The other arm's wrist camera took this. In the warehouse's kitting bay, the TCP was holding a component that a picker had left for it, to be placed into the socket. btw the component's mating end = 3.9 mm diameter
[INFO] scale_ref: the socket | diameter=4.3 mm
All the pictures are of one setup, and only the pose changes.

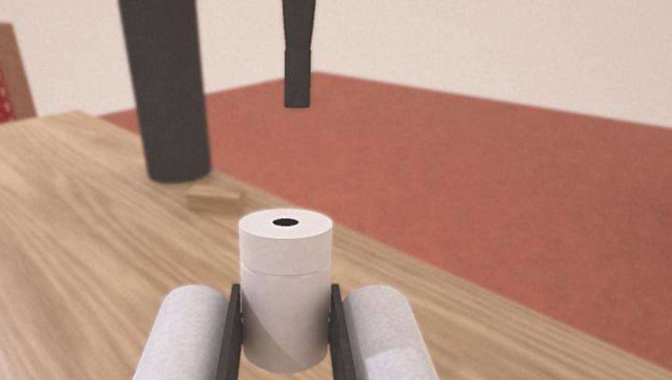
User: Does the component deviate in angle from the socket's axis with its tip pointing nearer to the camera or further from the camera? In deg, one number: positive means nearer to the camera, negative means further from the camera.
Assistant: -0.2

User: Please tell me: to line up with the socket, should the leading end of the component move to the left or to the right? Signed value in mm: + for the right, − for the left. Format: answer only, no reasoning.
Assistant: -2
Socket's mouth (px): (285,222)
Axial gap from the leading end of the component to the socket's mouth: 18 mm

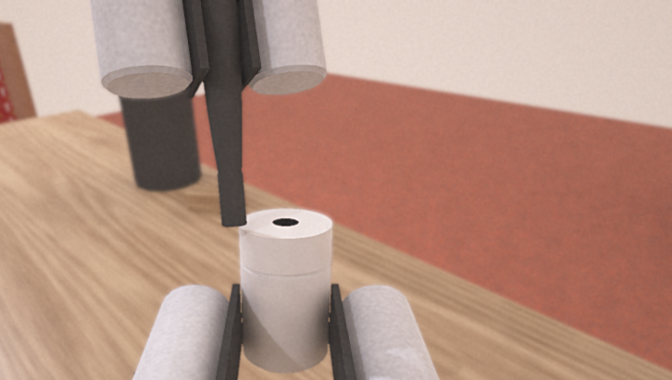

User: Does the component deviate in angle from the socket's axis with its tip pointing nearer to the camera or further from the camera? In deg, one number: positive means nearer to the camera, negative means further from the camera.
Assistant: 9.7

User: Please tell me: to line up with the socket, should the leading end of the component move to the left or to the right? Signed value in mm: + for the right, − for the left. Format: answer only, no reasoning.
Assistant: 8
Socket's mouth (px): (285,222)
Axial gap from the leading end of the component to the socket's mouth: 1 mm

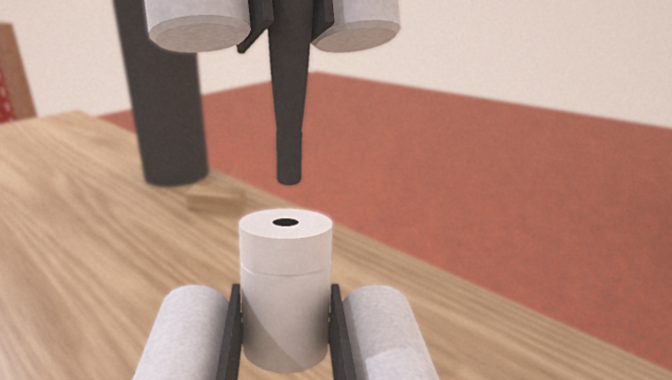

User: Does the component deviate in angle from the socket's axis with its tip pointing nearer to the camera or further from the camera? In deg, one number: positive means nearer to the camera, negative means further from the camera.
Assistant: -16.7

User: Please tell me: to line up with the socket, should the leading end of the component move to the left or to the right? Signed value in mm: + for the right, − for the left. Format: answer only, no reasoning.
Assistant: -1
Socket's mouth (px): (285,222)
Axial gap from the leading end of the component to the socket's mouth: 7 mm

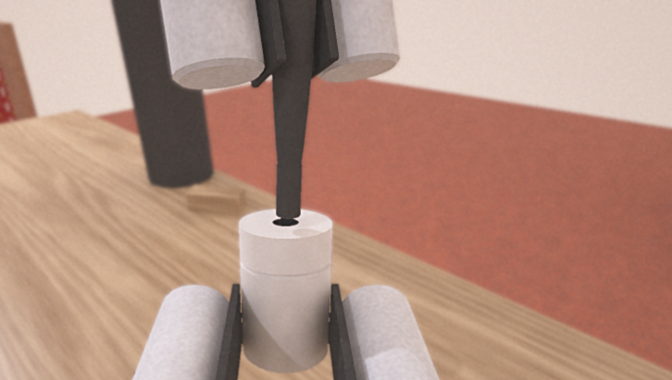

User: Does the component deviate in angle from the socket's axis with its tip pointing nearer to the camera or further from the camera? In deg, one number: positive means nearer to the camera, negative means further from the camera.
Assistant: -1.9

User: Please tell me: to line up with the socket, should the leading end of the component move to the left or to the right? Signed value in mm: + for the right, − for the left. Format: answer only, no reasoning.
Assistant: 0
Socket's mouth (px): (285,222)
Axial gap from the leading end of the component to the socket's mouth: 2 mm

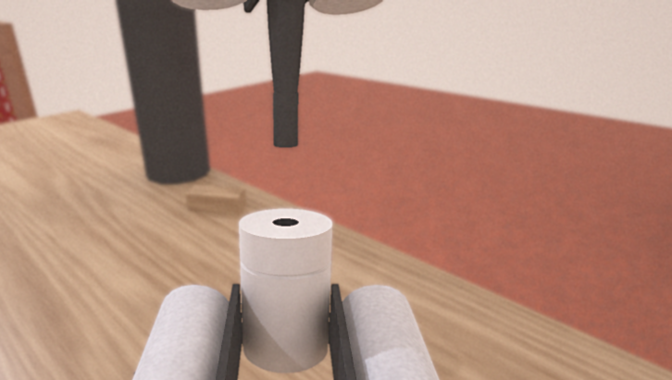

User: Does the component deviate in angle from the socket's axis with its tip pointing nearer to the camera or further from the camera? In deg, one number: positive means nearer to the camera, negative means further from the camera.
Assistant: 0.0

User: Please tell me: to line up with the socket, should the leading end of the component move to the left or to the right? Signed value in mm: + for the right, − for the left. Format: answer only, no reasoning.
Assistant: 0
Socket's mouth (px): (285,222)
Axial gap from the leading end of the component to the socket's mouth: 12 mm

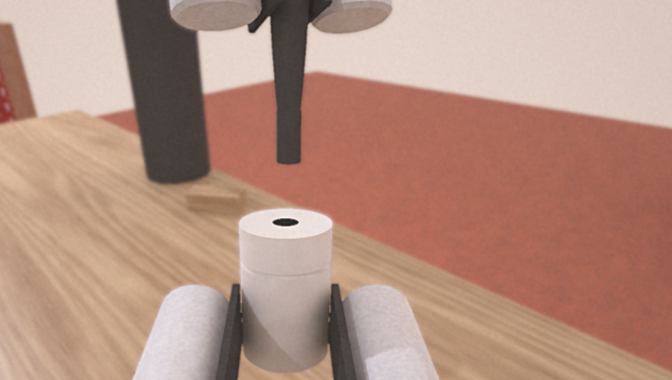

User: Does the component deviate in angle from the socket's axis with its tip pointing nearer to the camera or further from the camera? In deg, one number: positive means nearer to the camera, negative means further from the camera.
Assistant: 0.0

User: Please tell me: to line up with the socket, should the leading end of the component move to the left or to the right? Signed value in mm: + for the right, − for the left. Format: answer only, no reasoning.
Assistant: 0
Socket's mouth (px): (285,222)
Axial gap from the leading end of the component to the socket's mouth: 10 mm

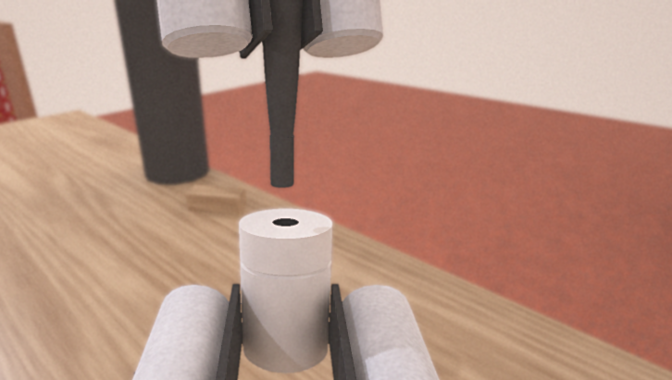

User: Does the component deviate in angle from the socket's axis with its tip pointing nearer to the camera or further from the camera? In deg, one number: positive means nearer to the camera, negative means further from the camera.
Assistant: -2.5

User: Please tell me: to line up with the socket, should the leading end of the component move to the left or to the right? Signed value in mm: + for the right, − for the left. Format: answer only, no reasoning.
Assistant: 1
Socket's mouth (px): (285,222)
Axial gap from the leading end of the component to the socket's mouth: 6 mm

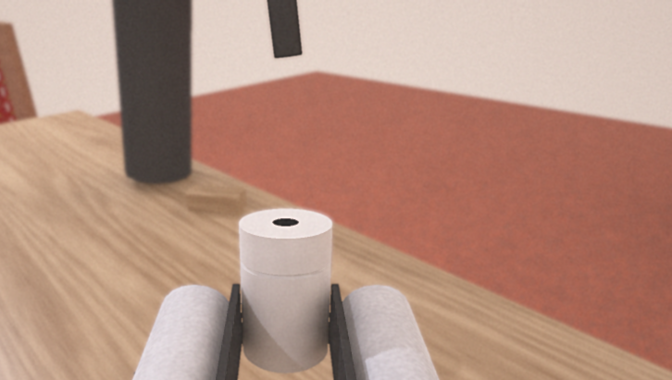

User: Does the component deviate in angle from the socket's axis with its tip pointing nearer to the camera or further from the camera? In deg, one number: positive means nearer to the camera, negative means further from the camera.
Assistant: -2.7

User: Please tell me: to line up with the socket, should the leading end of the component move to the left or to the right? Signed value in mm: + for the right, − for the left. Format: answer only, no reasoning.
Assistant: 0
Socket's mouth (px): (285,222)
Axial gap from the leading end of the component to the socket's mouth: 25 mm
